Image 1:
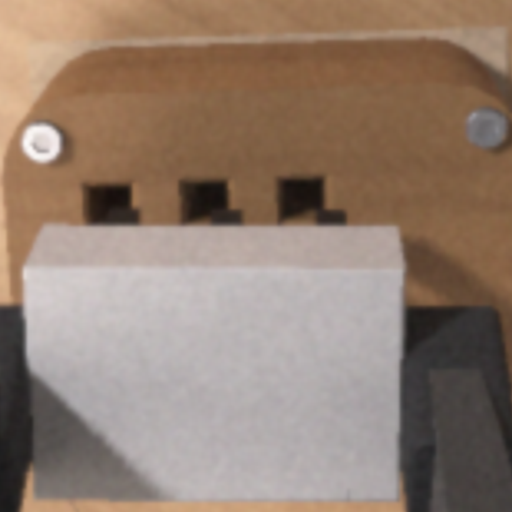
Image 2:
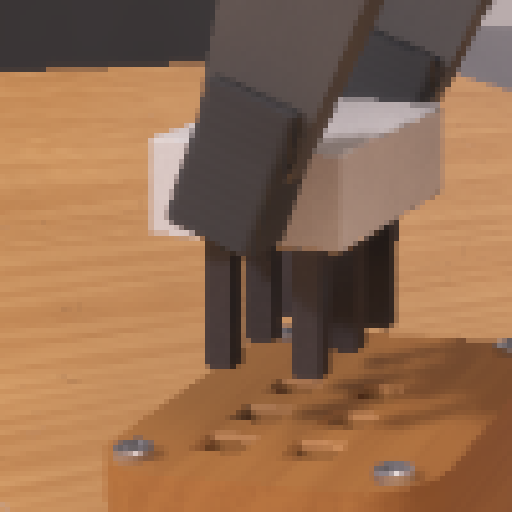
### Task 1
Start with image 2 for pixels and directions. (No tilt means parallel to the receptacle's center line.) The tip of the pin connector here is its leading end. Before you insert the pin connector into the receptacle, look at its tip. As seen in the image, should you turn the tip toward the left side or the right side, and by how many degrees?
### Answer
The right side, 2 degrees

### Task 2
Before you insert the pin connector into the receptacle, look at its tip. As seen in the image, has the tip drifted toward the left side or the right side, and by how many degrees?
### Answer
The left side, 2 degrees

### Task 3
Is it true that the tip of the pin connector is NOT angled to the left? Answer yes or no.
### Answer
no

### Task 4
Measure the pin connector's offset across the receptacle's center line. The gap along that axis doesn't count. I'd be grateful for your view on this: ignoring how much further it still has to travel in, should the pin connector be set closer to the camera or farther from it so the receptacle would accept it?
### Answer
closer
